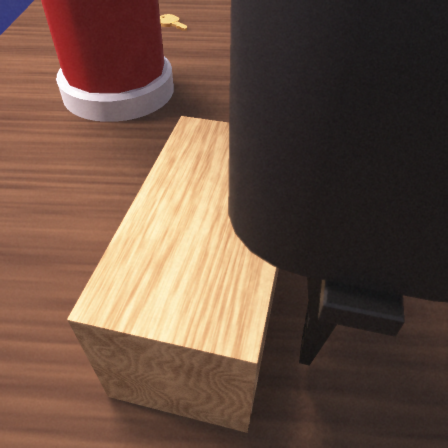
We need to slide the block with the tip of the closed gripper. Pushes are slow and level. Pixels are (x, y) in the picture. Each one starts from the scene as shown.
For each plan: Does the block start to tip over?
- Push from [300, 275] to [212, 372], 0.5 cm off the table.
No
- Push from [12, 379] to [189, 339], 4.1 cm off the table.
No
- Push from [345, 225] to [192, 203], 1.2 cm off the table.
No
